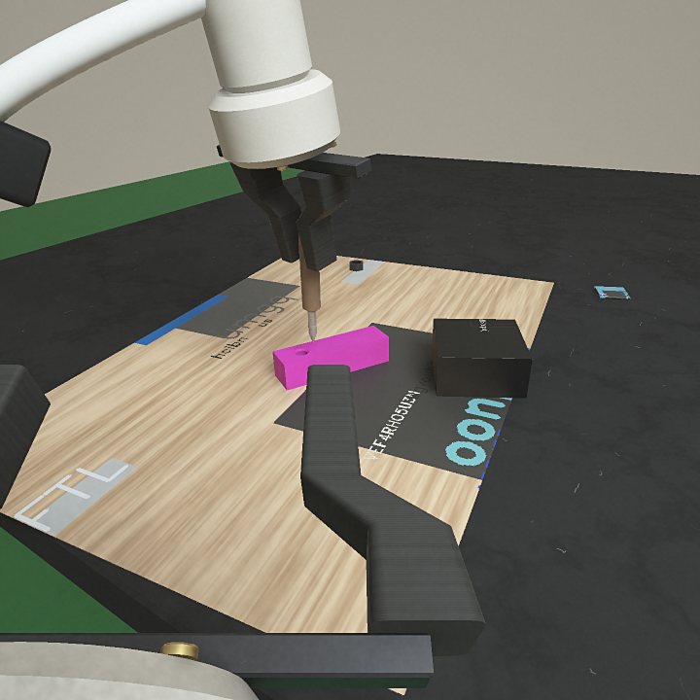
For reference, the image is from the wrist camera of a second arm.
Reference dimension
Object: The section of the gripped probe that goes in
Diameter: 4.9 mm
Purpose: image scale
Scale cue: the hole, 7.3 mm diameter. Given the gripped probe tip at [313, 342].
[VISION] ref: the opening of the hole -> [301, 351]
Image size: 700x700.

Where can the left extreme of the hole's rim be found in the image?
[295, 352]
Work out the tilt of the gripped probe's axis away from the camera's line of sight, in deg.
53°
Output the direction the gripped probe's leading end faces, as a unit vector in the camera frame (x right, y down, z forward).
[0.00, 0.79, 0.61]
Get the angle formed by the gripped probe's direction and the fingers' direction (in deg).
10°
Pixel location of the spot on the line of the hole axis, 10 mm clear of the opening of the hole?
[300, 337]
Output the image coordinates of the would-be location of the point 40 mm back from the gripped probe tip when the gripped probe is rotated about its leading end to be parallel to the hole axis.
[309, 280]
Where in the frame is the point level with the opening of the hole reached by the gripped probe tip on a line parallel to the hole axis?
[314, 357]
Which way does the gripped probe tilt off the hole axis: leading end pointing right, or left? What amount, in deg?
Left, 1°
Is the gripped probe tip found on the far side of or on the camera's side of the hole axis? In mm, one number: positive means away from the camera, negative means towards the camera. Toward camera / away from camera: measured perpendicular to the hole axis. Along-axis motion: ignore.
-8.0
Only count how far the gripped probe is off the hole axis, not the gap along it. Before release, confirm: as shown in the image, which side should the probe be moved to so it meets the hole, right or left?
Left
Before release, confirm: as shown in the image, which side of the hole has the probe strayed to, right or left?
Right
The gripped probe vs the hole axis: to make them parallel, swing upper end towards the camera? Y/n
No
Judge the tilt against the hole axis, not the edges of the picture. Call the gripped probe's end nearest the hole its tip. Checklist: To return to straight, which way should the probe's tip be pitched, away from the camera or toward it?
The tip should be pitched 10° toward the camera.
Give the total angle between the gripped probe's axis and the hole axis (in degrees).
10°
